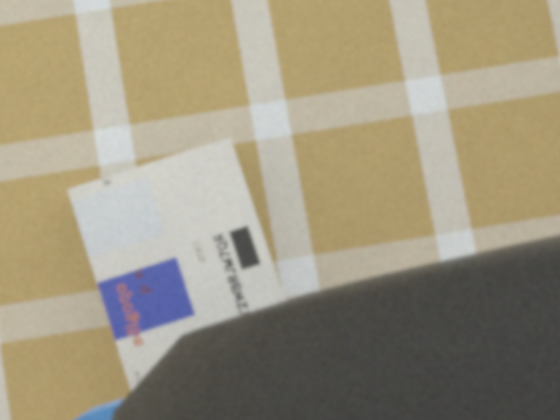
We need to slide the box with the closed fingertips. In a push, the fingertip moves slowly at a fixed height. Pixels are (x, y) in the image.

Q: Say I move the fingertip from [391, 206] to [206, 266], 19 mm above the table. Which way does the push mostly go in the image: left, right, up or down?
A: left

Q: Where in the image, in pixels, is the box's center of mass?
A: [184, 274]

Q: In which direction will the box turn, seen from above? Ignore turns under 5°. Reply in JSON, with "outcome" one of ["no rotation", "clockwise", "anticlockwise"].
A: {"outcome": "no rotation"}
